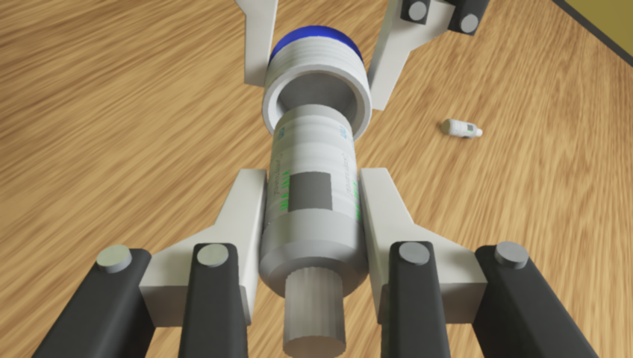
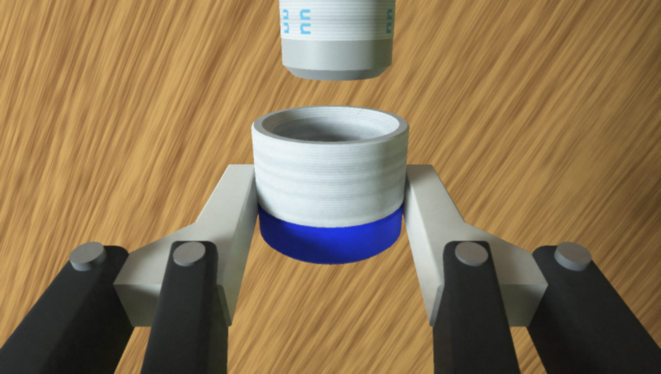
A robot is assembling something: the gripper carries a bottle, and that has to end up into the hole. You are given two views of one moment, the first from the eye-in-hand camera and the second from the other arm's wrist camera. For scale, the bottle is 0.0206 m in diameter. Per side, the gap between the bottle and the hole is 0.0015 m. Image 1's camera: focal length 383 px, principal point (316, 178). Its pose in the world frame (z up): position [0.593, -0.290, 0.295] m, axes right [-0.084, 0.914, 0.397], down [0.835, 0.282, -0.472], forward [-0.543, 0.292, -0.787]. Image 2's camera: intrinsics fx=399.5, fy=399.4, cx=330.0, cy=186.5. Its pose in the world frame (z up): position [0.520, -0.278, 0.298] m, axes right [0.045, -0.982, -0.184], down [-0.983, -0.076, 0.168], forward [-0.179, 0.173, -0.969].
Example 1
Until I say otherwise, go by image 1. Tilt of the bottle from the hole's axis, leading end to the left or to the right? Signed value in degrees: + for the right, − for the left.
0
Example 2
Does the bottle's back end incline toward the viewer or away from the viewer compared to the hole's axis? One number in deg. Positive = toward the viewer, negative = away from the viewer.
0
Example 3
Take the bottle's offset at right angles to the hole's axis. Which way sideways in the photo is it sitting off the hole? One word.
left
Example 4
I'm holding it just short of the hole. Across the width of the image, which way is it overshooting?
To the left.
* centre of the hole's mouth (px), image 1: (316, 113)
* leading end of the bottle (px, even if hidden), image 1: (312, 132)
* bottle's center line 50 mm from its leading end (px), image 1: (314, 311)
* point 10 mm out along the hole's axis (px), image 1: (317, 135)
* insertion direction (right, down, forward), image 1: [-0.01, -0.70, 0.71]
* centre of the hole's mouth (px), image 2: (330, 121)
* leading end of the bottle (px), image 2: (336, 73)
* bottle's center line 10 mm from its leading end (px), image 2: (337, 17)
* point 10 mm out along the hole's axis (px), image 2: (330, 70)
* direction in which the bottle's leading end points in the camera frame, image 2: [0.00, 0.92, 0.40]
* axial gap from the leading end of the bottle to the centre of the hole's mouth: 9.3 mm
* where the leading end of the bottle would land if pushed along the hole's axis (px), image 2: (336, 121)
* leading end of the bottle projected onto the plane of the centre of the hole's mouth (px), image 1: (312, 112)
